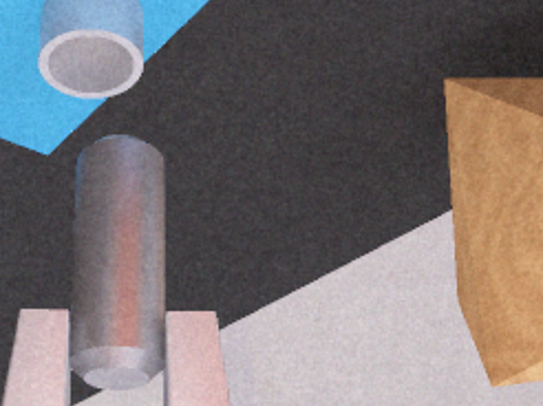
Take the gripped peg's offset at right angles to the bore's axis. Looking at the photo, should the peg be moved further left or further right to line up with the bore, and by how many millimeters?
Further left, 5 mm
